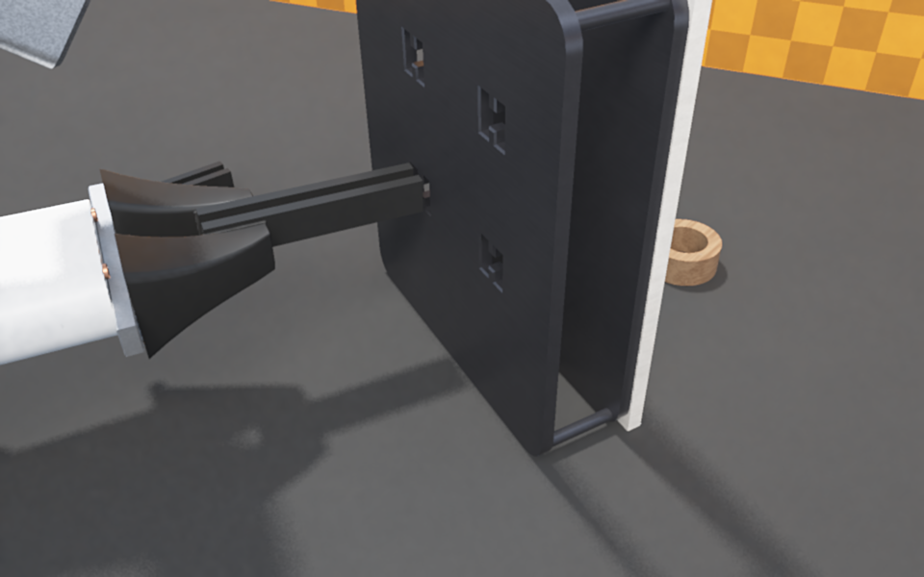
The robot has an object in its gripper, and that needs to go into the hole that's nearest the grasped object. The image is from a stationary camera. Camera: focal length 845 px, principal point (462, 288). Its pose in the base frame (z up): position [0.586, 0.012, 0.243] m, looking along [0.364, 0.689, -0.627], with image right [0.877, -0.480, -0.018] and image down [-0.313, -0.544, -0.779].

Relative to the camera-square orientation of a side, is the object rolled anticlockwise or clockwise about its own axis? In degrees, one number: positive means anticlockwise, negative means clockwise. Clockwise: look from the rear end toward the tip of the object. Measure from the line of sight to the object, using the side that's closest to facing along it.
-35

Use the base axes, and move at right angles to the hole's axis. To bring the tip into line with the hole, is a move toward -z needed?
yes

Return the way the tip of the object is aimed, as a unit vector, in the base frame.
[1.00, -0.08, -0.03]

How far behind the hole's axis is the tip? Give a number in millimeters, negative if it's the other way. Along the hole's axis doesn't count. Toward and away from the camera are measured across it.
-0.8

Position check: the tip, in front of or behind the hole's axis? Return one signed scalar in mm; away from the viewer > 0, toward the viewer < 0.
-0.8

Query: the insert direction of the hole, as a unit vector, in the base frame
[1.00, 0.00, 0.00]

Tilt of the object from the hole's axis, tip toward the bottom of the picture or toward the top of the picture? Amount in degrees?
4° down

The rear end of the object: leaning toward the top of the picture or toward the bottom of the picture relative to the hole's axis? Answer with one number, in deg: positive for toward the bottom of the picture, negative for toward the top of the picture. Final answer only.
-4

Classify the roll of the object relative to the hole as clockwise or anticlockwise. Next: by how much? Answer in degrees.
2° clockwise

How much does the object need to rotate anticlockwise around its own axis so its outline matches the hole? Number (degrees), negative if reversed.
+2

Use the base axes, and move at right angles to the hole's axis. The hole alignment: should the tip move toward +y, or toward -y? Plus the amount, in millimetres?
0.1 mm -y

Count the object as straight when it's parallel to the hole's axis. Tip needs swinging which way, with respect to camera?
Away from the camera.

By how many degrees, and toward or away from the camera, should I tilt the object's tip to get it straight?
3 degrees, away from the camera.

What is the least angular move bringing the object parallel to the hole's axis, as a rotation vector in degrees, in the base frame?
[0, -1, 5]

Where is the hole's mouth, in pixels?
(420, 189)

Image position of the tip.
(416, 187)

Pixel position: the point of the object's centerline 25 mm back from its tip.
(353, 201)

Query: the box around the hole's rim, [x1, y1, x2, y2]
[411, 166, 429, 212]

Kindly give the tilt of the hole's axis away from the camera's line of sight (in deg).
69

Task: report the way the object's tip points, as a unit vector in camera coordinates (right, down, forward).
[0.91, -0.25, 0.32]

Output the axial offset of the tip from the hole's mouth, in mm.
1.7

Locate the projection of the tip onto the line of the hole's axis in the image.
(416, 190)

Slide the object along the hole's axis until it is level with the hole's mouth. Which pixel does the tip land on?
(420, 185)

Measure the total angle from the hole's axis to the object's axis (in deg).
5
